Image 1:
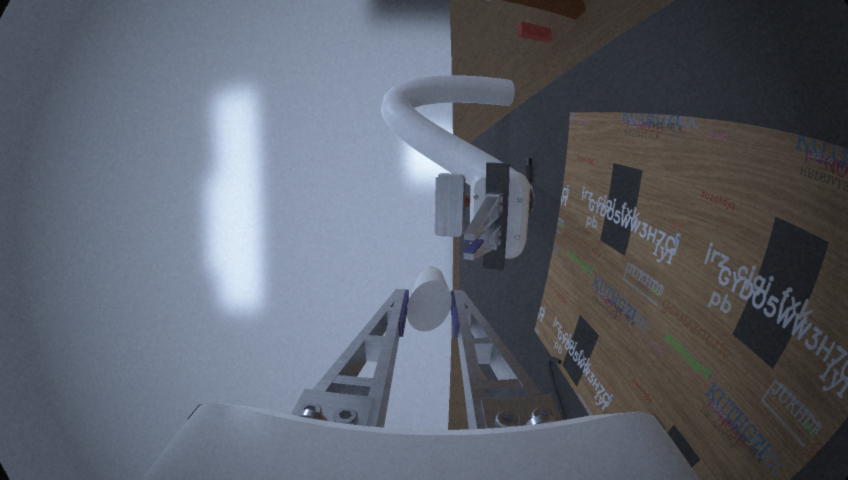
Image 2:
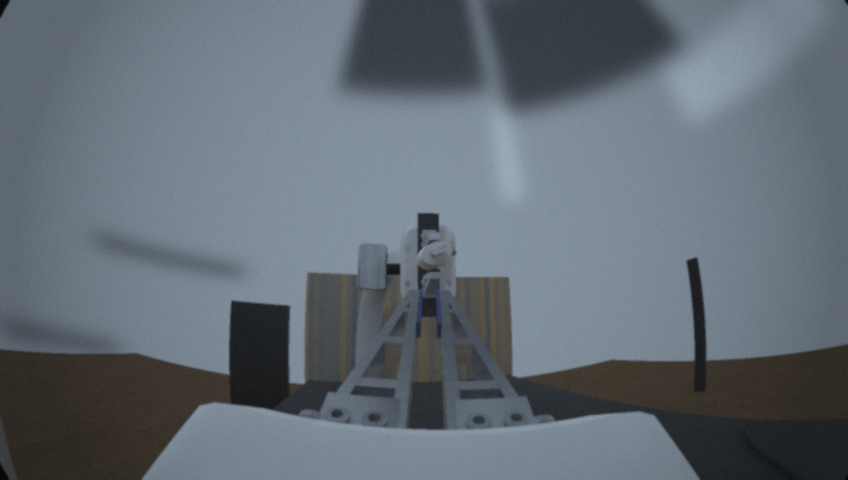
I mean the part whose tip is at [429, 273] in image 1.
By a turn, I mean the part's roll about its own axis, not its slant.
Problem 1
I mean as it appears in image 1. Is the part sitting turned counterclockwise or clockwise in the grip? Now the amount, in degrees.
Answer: clockwise, 19 degrees

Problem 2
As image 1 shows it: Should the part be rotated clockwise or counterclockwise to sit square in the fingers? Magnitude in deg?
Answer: counterclockwise, 19 degrees

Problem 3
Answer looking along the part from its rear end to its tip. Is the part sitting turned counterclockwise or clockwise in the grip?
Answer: clockwise
